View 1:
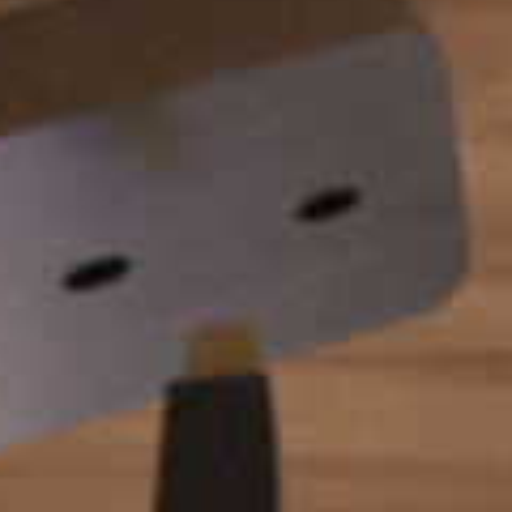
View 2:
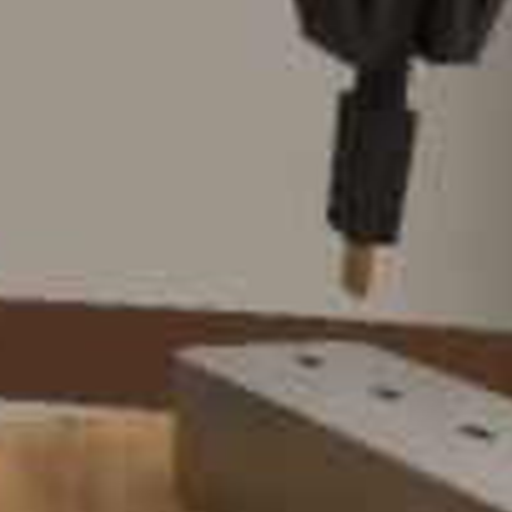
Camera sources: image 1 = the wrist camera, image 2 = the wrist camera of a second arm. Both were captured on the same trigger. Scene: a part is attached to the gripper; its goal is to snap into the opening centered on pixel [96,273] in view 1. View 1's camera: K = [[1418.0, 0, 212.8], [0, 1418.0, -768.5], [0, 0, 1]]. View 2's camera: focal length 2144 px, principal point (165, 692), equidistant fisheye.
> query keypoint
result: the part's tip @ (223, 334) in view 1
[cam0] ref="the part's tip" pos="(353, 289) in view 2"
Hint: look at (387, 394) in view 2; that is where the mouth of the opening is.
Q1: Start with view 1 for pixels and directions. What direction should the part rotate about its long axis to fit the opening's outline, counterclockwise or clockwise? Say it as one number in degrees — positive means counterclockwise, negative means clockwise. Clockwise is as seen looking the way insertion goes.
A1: 0
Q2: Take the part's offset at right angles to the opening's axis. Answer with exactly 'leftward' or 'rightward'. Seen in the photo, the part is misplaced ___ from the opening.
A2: rightward
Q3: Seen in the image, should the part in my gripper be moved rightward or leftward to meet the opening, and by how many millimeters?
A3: Leftward, 10 mm
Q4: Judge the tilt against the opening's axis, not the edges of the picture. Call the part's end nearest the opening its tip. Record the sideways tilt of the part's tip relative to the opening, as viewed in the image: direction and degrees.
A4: Right, 14°
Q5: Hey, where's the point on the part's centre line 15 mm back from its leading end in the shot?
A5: (220, 490)
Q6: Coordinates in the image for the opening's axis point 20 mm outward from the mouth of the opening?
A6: (132, 454)
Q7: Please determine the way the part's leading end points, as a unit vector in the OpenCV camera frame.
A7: [0.02, -0.03, 1.00]
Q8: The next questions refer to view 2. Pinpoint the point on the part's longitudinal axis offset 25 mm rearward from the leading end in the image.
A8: (378, 104)
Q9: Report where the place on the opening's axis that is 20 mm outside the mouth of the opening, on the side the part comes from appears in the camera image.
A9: (394, 235)
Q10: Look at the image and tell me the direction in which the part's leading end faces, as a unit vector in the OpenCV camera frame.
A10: [-0.09, 0.84, 0.54]
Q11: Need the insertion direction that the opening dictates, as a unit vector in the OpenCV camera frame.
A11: [-0.02, 0.94, 0.33]
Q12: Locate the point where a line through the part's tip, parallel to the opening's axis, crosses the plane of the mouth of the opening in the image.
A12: (350, 380)
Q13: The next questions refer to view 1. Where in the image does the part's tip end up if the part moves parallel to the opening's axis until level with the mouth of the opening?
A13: (194, 239)
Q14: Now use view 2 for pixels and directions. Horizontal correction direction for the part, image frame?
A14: right
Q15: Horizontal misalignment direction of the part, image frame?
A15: left
